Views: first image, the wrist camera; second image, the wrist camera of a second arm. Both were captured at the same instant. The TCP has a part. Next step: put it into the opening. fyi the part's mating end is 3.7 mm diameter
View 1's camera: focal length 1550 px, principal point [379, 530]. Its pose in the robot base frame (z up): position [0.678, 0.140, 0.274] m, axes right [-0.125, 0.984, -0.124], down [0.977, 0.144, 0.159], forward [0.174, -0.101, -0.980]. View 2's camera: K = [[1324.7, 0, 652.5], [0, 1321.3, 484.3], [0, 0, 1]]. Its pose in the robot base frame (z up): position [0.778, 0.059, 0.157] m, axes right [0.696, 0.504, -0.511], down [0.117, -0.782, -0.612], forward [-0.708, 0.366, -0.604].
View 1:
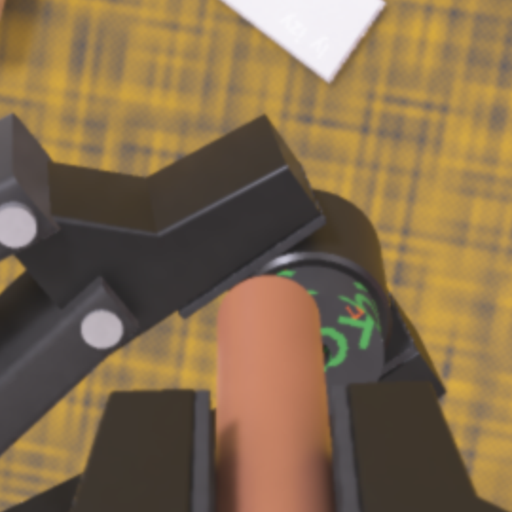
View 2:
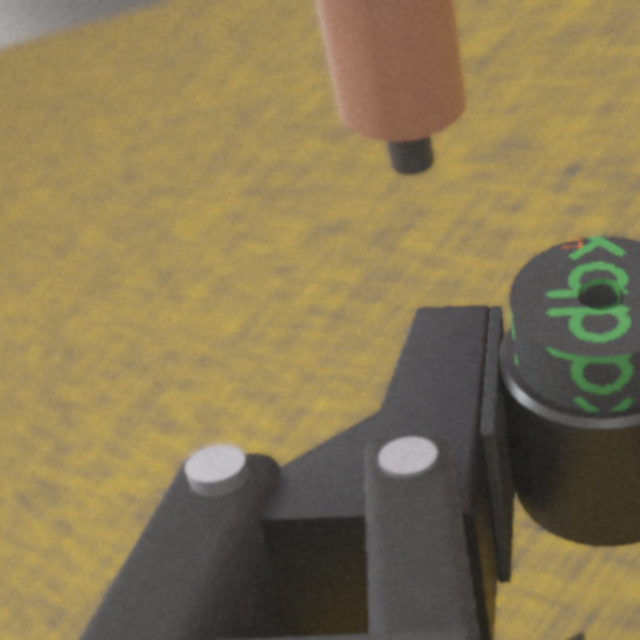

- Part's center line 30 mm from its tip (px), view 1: [274, 464]
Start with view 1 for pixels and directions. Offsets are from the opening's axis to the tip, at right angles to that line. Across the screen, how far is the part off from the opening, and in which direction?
4.4 mm to the left
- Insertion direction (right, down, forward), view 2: [0.00, 0.66, 0.75]
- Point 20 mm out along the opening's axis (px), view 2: [593, 91]
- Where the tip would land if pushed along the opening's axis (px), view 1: [265, 241]
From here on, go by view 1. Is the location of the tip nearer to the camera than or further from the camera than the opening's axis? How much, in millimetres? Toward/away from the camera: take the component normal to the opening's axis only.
Nearer, 14.9 mm
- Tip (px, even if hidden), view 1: [267, 294]
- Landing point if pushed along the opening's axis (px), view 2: [430, 273]
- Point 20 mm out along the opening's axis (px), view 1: [321, 458]
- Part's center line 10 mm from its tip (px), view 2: [394, 52]
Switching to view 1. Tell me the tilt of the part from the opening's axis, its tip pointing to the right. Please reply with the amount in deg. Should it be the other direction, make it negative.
0
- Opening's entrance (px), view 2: [601, 293]
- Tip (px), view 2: [412, 162]
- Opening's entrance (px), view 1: [312, 357]
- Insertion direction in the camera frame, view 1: [-0.08, -0.61, 0.79]
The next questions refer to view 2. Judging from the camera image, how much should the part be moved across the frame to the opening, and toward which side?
14.7 mm toward the right
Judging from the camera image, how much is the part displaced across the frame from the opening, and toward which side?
14.7 mm toward the left
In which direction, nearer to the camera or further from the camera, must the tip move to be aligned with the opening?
Nearer
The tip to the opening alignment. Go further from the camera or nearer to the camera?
Nearer
